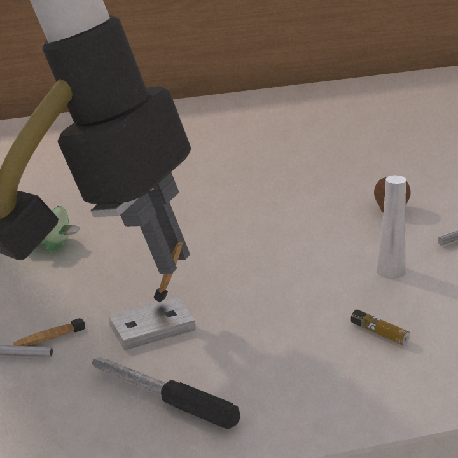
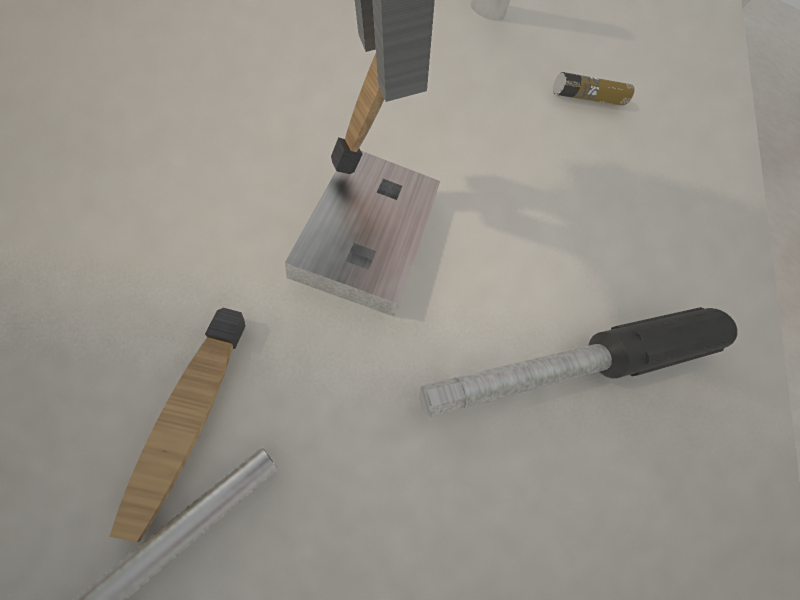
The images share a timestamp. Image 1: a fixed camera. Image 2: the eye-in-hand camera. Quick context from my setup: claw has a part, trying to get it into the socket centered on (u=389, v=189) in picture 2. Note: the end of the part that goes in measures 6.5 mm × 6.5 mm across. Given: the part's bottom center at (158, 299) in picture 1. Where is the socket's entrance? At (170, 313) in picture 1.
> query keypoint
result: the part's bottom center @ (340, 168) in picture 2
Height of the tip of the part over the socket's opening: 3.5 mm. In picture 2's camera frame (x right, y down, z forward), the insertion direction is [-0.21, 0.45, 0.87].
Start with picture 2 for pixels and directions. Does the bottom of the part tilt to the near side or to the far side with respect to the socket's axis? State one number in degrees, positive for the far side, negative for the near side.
-16
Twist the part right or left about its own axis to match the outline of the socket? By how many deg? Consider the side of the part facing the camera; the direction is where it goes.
left, 36 degrees
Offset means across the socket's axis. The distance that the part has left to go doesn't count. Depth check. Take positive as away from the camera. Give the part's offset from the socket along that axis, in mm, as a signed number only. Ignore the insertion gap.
+0.8
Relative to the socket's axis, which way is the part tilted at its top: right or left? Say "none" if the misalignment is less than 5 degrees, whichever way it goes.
right
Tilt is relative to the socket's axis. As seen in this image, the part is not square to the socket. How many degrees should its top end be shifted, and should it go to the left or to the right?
15 degrees, to the left
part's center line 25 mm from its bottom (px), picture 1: (168, 272)
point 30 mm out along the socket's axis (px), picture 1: (167, 278)
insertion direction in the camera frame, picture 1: [0.04, 0.88, 0.47]
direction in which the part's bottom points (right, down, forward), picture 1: [-0.32, 0.81, 0.49]
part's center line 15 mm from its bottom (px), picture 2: (358, 126)
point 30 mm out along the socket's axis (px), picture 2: (410, 109)
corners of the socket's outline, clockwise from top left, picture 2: (382, 178), (402, 185), (396, 200), (376, 192)
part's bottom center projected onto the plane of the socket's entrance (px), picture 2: (340, 176)
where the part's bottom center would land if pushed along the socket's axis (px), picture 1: (159, 303)
